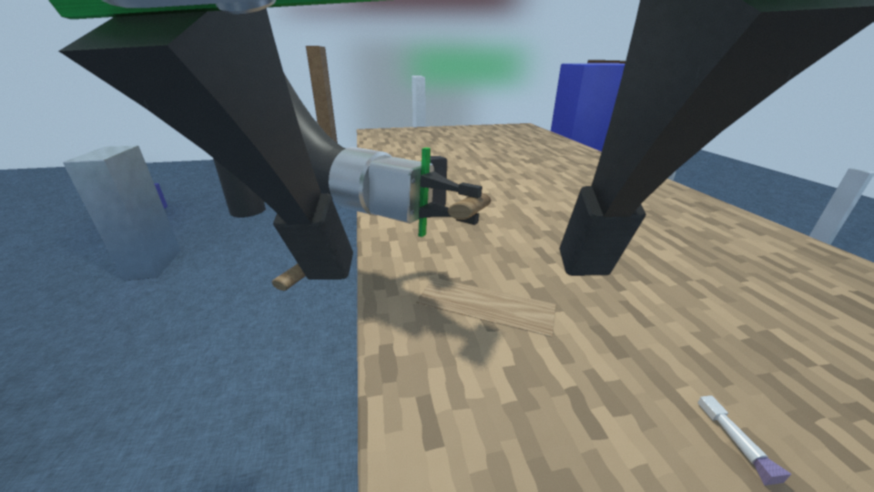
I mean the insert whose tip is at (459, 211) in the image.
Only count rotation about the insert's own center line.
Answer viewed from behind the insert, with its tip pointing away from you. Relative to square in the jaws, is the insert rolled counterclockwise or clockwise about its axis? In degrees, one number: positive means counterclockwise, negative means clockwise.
-13
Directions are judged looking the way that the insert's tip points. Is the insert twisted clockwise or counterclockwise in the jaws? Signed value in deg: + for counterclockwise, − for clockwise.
-13
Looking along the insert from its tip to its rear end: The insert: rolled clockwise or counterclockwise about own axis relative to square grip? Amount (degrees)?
Counterclockwise, 13 degrees
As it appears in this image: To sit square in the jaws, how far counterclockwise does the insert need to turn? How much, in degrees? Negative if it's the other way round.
-13
